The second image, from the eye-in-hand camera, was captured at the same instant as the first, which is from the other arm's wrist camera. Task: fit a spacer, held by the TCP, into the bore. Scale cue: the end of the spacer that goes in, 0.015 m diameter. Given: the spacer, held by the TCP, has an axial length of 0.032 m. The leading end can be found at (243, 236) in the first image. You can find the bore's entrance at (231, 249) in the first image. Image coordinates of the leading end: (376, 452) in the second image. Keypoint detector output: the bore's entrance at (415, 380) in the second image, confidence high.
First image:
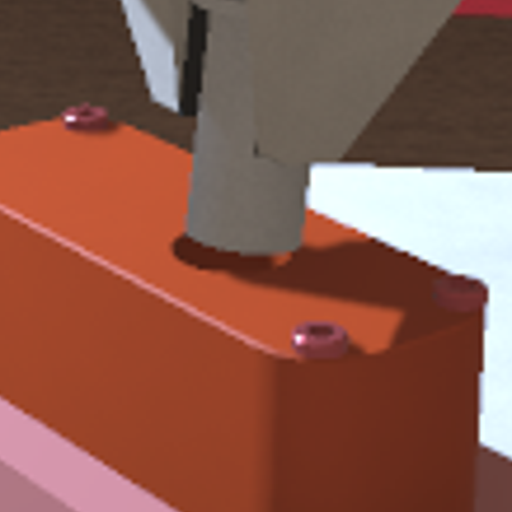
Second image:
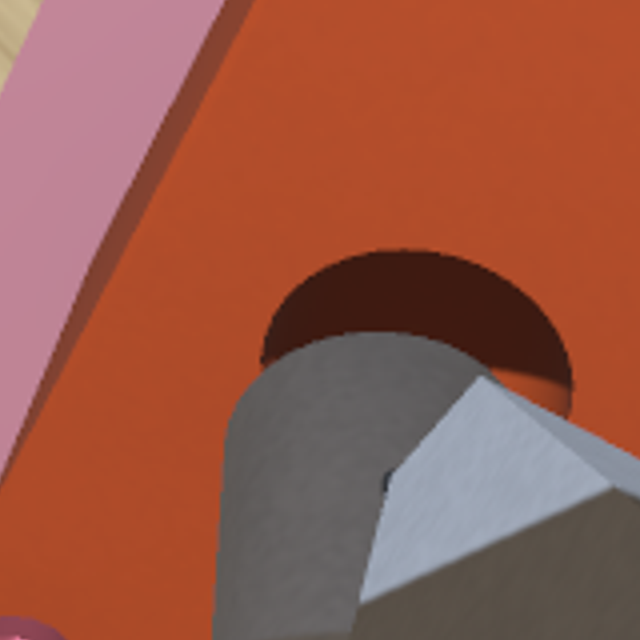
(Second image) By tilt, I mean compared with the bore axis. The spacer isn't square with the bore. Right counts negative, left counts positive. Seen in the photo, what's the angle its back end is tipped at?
-8.3°
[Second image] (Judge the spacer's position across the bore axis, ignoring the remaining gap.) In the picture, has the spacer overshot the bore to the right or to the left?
It has overshot to the left.
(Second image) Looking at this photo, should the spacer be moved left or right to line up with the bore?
It should be moved right.
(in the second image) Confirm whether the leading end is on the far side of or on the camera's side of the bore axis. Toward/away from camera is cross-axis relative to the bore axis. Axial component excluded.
far side
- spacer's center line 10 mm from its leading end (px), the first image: (252, 160)
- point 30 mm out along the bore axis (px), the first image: (236, 28)
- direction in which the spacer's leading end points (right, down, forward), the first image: [-0.11, 0.98, 0.17]
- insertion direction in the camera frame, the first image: [-0.01, 0.96, 0.28]
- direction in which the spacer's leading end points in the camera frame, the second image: [0.00, -0.48, 0.88]
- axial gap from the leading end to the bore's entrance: 0.0029 m
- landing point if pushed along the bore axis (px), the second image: (383, 415)
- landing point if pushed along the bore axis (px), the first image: (242, 256)
